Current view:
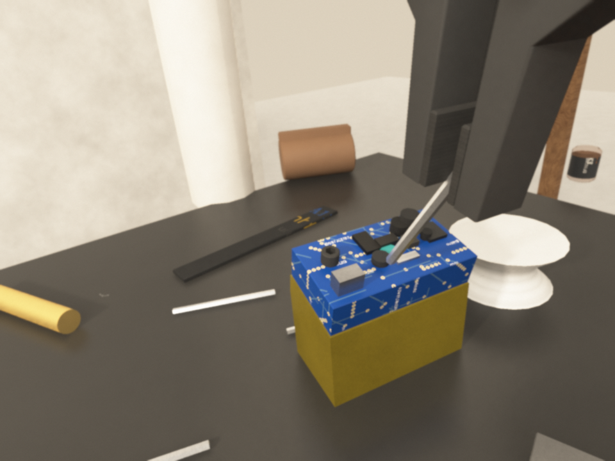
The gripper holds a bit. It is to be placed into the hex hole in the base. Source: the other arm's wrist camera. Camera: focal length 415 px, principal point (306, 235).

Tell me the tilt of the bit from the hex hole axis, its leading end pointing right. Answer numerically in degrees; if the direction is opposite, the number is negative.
-14
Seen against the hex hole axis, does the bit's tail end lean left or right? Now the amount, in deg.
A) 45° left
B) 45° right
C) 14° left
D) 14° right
D
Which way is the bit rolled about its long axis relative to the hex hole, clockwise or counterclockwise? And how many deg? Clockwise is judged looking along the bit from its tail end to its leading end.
Hard to tell from this view: probably between 6° clockwise and 31° counterclockwise. I'd look again from closer, or from another side.
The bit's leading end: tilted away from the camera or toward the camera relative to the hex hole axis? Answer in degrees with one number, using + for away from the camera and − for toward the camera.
15
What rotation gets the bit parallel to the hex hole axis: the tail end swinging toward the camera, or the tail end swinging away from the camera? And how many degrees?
Away, 15°
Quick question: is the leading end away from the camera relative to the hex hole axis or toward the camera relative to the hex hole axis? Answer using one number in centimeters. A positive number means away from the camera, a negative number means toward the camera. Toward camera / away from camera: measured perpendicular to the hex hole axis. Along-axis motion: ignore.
-0.8
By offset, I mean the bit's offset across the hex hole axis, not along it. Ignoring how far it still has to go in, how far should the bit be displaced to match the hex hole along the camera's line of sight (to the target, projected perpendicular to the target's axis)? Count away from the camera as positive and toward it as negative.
+8 mm
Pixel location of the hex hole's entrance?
(330, 250)
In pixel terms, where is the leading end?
(390, 260)
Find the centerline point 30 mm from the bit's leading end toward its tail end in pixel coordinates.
(433, 207)
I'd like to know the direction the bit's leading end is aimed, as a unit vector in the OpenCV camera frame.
[-0.22, 0.53, 0.82]
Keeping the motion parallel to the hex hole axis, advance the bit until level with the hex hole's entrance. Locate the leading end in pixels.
(387, 275)
